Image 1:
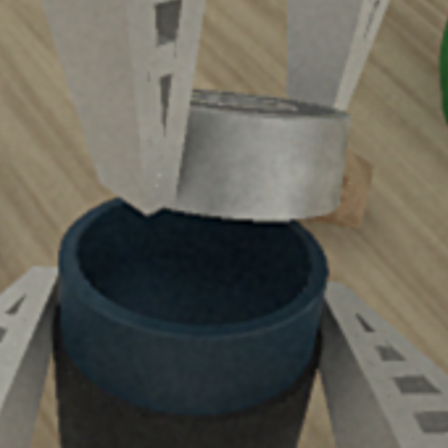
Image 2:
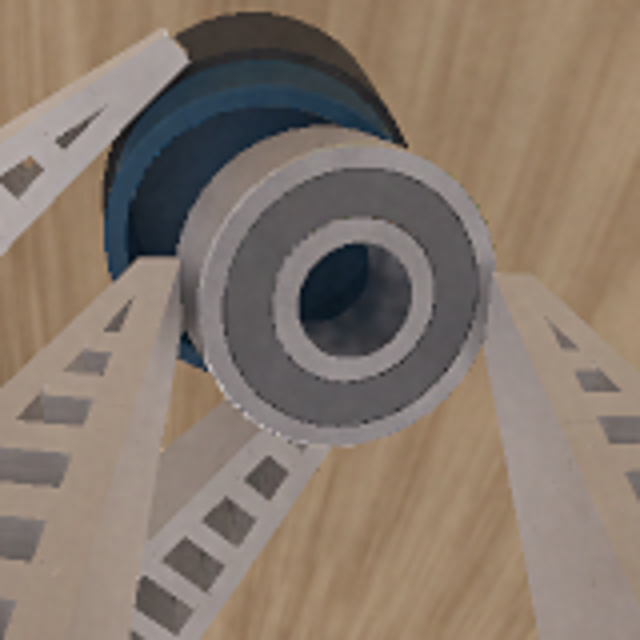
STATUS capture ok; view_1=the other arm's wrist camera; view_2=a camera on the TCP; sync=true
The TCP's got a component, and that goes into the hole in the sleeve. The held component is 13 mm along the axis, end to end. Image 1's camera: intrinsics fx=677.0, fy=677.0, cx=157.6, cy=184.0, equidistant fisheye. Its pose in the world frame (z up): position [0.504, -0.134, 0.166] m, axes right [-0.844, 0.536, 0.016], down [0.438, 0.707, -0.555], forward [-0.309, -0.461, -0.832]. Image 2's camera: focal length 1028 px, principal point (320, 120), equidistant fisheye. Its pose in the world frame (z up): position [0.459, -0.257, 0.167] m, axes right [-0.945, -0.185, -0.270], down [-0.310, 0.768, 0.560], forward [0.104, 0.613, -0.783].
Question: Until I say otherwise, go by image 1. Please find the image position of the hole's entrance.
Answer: (194, 249)

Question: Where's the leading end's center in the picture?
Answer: (225, 187)

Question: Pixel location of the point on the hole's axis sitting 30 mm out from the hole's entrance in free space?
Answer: (211, 45)

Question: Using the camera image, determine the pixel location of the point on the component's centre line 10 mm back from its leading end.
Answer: (232, 118)

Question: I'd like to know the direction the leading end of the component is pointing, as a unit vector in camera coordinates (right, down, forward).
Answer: [-0.08, 0.97, 0.22]

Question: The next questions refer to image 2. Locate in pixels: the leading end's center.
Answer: (318, 270)

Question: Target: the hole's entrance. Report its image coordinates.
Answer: (265, 242)

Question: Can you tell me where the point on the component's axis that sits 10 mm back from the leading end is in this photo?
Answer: (347, 294)

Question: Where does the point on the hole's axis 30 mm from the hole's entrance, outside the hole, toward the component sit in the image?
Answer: (283, 366)

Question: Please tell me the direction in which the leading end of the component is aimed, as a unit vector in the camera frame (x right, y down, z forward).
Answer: [-0.31, -0.12, 0.94]

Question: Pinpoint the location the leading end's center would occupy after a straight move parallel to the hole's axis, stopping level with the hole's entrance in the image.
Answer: (311, 242)

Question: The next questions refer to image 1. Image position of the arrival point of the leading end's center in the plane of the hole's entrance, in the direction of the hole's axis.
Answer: (220, 236)

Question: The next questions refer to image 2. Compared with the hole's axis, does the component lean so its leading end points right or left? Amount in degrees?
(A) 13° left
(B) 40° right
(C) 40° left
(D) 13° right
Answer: A

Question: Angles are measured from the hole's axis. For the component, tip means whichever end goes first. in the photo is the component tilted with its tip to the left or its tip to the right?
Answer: left

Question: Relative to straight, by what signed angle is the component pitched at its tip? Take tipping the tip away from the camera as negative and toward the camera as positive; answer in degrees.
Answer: -6°

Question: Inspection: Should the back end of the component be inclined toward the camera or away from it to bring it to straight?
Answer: The back end should be inclined 6° away from the camera.

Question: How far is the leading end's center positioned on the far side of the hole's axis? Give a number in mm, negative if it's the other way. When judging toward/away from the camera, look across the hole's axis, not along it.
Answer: +1.1

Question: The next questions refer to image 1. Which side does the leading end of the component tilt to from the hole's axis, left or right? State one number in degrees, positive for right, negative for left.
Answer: -1

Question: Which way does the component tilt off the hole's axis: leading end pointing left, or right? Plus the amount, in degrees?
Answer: Left, 1°
